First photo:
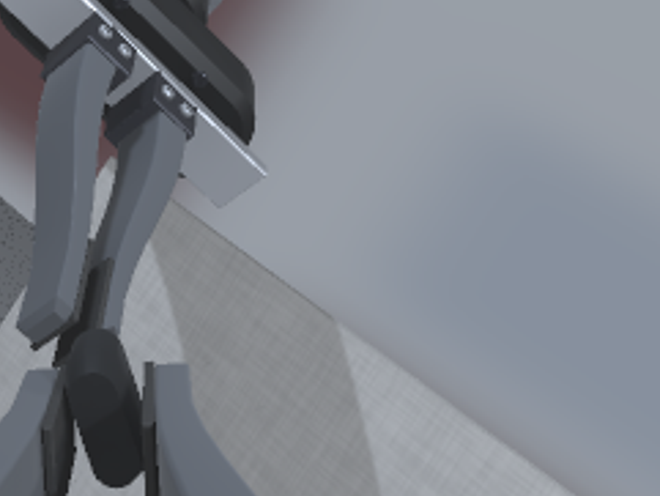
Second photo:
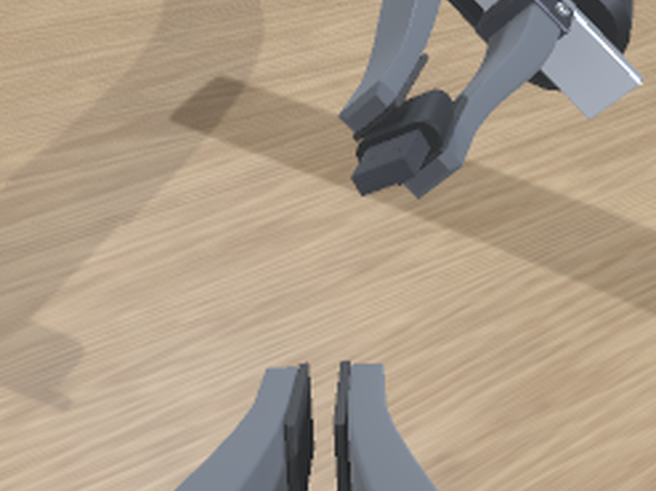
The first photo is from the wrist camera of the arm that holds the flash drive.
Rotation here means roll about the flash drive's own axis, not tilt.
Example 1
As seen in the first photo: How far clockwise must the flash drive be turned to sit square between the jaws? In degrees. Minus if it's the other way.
16
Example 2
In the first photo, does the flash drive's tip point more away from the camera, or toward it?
away
